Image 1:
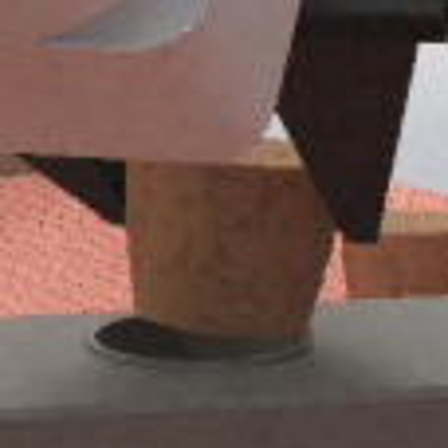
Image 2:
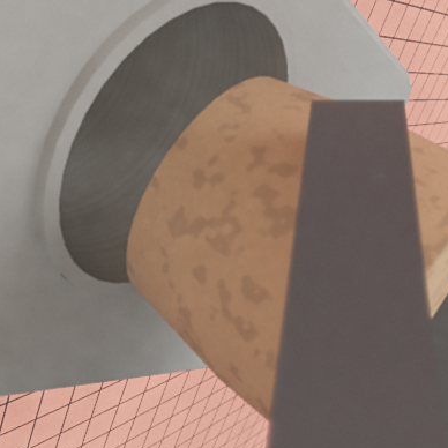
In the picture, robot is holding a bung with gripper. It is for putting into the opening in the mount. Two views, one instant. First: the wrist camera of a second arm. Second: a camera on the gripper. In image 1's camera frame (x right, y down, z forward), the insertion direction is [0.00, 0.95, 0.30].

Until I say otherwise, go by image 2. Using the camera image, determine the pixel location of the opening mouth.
(187, 153)
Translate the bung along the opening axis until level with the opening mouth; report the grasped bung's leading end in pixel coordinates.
(193, 175)
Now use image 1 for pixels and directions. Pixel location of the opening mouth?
(199, 334)
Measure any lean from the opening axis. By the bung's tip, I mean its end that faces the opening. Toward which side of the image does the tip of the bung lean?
Left
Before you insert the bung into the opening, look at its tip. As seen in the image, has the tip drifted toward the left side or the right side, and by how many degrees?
The left side, 6 degrees
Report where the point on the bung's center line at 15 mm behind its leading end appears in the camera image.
(231, 220)
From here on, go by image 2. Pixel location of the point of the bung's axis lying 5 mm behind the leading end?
(251, 214)
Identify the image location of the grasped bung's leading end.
(215, 190)
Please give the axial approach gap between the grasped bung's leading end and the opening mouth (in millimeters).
3.3
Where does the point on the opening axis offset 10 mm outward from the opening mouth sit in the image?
(258, 200)
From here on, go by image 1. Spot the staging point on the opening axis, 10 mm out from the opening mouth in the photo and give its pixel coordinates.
(199, 271)
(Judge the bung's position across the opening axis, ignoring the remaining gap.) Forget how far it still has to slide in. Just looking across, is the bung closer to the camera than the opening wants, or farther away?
closer
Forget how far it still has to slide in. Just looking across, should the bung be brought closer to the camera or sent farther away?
farther away
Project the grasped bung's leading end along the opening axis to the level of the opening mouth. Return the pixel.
(221, 336)
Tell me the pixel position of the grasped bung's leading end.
(221, 315)
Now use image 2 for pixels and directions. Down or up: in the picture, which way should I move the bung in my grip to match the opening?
up
